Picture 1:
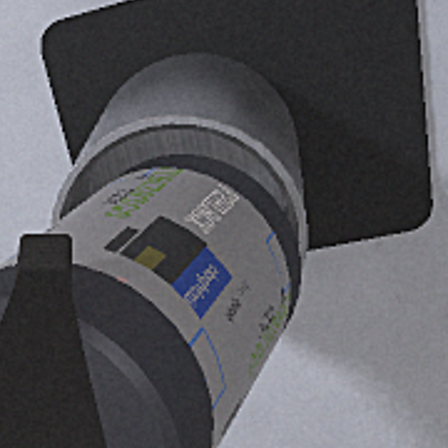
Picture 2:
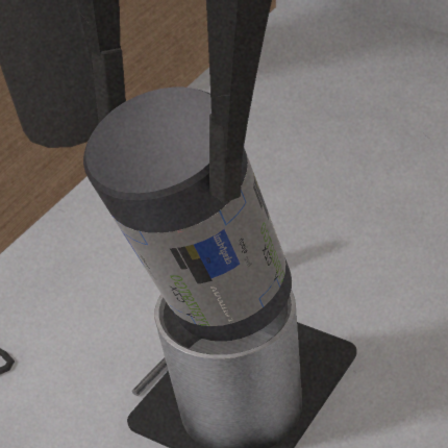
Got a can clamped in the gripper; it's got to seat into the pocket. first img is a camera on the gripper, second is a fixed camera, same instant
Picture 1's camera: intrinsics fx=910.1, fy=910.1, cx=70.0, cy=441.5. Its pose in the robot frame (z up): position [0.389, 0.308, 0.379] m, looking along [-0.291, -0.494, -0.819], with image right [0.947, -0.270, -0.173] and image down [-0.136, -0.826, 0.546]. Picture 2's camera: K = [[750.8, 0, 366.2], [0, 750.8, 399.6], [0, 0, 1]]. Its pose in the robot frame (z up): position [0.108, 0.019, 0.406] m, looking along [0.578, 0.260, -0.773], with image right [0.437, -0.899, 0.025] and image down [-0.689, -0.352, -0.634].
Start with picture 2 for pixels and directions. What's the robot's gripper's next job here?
Tilt the can's rear end 12° right and 8° to the far side, pivoting on its leading end. Move the can 5.3 mm left and 1.0 mm to the near side. Then slide it straight in.
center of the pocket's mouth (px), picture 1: x=175, y=247
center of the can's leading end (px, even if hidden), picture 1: x=189, y=266
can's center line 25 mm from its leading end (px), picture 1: x=160, y=299
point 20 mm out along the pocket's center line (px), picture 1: x=169, y=273
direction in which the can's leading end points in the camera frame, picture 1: [0.41, -0.50, 0.76]
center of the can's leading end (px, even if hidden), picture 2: x=233, y=292
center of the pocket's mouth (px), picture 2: x=225, y=306
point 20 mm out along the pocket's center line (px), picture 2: x=221, y=279
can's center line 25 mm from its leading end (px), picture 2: x=218, y=262
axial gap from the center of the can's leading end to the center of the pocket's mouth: 8.8 mm
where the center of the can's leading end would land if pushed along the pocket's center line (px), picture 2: x=235, y=304
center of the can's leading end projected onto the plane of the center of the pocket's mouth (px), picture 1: x=191, y=255
